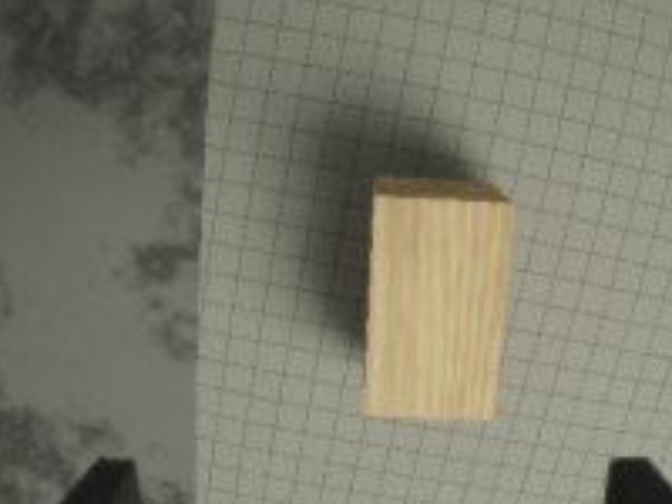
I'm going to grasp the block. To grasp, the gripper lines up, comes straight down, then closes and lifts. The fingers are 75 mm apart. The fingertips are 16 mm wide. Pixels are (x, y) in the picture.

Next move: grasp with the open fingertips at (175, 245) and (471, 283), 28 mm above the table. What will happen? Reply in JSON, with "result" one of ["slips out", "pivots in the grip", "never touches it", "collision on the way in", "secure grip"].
{"result": "collision on the way in"}
